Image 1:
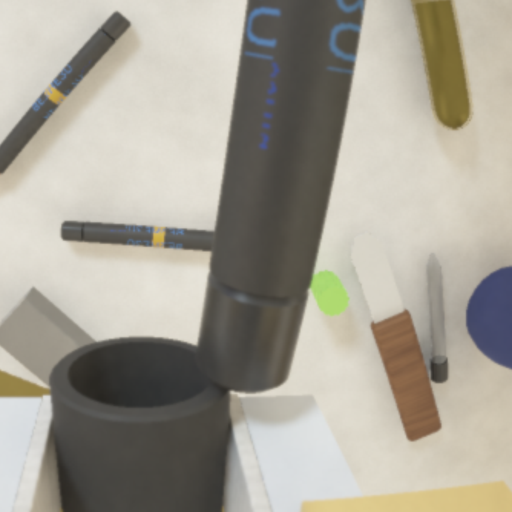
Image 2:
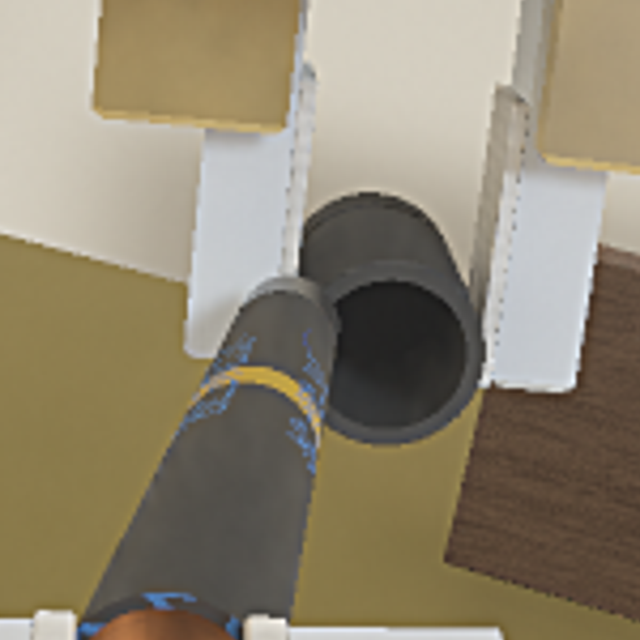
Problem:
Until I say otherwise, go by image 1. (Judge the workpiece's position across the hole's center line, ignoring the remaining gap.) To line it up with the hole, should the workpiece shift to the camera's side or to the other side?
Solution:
the other side
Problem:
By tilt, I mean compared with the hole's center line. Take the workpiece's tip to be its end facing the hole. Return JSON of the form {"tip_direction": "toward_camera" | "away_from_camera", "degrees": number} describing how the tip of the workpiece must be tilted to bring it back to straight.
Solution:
{"tip_direction": "toward_camera", "degrees": 6}
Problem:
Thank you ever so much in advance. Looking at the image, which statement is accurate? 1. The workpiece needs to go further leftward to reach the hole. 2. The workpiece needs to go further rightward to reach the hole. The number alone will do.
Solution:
1
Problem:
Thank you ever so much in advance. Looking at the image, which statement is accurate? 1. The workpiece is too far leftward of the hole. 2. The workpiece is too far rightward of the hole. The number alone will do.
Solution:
2
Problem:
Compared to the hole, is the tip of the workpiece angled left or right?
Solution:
Left.
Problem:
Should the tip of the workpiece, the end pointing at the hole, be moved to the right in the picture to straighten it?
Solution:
Yes
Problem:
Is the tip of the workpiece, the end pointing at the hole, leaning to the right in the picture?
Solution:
No
